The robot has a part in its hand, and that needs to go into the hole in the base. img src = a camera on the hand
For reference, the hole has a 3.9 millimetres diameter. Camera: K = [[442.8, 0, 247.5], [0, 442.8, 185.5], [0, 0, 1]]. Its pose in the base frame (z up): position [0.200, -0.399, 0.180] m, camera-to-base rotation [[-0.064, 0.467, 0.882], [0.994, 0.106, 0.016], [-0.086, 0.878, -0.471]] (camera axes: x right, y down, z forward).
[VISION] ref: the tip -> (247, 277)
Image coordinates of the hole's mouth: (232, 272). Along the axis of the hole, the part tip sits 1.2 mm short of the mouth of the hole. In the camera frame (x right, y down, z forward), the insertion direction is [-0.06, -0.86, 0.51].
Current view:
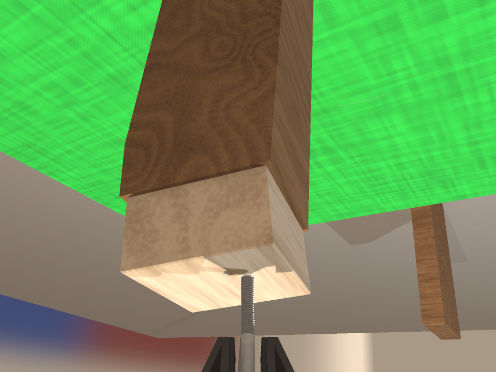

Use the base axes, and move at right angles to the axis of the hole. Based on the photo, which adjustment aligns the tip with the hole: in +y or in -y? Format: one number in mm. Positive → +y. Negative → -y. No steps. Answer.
-3.5
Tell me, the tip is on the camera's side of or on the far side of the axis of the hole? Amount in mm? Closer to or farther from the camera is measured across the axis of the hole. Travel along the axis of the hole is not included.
0.0 mm
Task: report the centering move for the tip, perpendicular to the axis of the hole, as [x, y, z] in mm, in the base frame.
[0.2, -3.5, 0.5]
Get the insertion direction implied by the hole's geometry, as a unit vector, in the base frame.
[0.06, -0.14, -0.99]
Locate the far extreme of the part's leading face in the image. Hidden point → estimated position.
(247, 279)
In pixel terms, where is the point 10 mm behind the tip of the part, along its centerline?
(247, 321)
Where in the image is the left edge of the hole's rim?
(223, 273)
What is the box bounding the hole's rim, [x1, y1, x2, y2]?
[223, 269, 240, 275]
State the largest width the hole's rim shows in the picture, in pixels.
17
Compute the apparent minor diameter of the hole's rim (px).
6
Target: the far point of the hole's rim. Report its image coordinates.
(232, 275)
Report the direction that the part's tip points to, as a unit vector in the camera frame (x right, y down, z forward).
[0.00, -0.86, 0.52]
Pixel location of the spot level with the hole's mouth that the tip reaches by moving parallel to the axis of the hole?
(247, 272)
